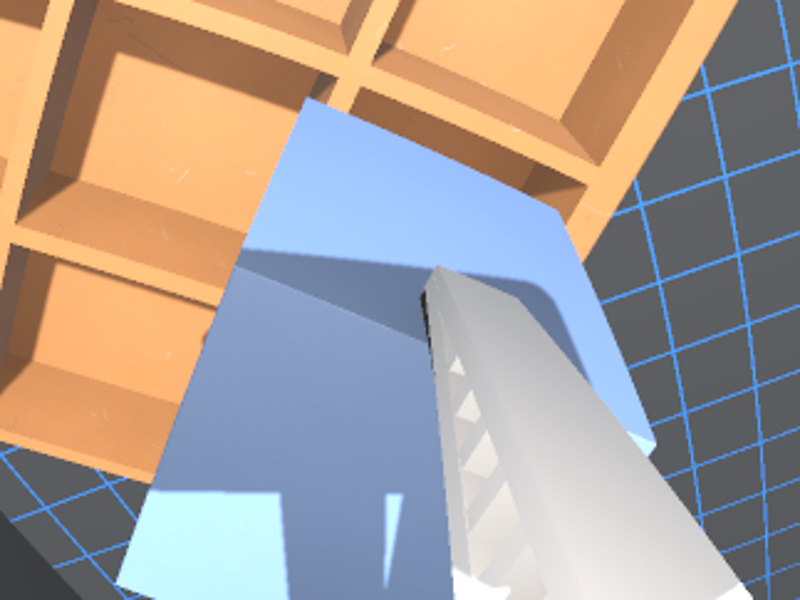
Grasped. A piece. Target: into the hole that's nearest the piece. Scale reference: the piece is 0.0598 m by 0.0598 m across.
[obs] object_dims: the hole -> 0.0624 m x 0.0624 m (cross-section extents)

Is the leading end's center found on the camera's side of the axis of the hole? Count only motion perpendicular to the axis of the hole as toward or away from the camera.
yes

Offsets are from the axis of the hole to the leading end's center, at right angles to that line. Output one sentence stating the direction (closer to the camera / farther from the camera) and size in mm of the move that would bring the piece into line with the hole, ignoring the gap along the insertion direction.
Move it 7 mm farther from the camera.

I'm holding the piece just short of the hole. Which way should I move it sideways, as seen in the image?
Right.

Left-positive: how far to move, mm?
-12 mm

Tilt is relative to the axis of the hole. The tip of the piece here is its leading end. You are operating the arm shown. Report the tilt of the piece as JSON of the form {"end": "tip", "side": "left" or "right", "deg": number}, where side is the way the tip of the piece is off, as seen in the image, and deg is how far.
{"end": "tip", "side": "right", "deg": 5}

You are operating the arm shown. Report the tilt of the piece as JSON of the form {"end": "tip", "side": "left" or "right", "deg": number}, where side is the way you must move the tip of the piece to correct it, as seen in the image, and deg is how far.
{"end": "tip", "side": "left", "deg": 5}

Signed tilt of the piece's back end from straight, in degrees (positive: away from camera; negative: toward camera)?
-5°
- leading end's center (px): (379, 266)
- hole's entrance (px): (425, 242)
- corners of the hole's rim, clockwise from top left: (360, 85), (589, 185), (475, 374), (264, 303)
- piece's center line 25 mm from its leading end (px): (376, 316)
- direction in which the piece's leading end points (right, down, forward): [0.09, -0.59, 0.80]
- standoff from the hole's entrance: 20 mm
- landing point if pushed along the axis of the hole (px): (372, 229)
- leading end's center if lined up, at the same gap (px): (436, 280)
